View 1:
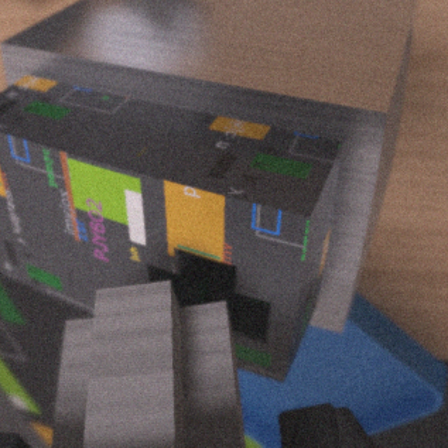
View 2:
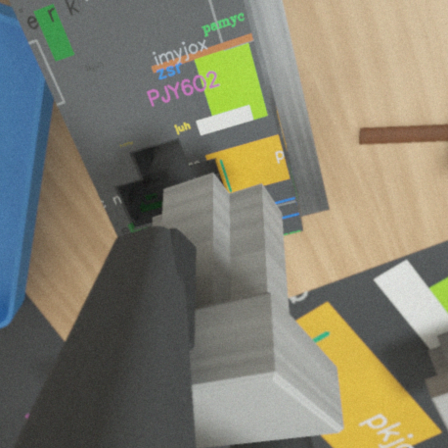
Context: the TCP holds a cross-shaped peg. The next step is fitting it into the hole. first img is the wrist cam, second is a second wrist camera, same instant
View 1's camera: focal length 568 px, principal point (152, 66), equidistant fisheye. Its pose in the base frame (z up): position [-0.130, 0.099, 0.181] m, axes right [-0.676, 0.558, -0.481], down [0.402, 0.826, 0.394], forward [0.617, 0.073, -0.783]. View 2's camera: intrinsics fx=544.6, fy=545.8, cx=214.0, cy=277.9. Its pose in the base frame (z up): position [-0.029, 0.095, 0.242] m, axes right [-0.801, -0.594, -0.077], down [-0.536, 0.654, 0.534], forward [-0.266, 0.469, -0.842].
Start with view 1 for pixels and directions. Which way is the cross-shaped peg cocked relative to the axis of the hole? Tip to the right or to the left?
left

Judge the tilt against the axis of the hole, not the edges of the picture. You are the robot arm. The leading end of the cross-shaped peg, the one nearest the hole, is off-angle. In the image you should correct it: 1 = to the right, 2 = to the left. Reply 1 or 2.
1

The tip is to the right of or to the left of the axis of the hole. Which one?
left

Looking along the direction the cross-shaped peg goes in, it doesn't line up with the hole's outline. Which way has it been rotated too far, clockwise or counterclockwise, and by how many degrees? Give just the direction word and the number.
counterclockwise 8

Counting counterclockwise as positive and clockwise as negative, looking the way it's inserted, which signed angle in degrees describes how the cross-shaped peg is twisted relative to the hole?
8°

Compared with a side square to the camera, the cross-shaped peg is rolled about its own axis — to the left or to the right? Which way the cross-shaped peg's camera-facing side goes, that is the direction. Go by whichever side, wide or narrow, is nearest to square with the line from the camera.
left

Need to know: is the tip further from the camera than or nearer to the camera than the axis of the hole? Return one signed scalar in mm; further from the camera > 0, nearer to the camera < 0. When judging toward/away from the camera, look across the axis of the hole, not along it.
-13.0
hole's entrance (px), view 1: (205, 304)
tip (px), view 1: (151, 331)
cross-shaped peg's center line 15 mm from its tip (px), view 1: (151, 407)
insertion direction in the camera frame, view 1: [0.48, -0.39, 0.78]
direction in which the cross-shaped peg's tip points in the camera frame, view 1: [0.00, -0.49, 0.87]
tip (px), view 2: (216, 215)
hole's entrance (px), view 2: (173, 195)
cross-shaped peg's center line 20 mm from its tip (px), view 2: (217, 292)
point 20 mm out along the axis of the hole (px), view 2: (161, 230)
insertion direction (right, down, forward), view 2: [0.08, -0.53, 0.84]
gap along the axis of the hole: 20.8 mm
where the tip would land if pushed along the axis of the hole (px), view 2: (222, 180)
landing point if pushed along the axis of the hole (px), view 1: (202, 257)

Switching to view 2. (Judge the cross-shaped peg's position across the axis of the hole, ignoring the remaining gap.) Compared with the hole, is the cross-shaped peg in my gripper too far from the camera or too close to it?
It's too close to the camera.

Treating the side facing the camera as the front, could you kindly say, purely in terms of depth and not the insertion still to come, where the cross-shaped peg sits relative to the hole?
In front of it

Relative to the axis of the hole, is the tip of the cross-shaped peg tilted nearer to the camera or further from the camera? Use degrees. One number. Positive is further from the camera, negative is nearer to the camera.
-27

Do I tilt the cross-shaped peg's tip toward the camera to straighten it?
No.
